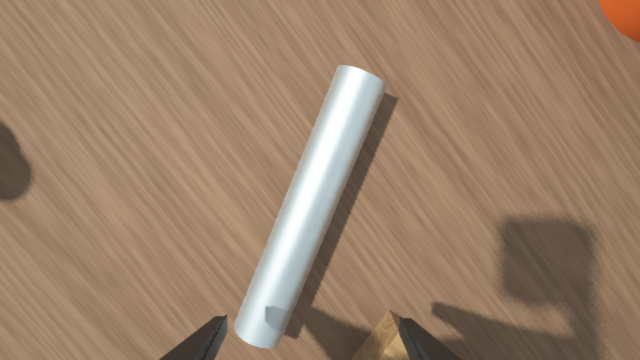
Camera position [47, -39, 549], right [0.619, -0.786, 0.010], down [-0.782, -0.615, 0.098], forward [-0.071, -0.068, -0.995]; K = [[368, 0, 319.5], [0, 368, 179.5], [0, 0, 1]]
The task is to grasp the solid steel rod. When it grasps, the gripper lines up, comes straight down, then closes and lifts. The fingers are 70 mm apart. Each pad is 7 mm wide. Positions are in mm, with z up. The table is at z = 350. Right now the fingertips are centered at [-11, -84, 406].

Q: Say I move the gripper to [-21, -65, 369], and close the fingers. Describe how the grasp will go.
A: It slips out of the fingers as they lift.
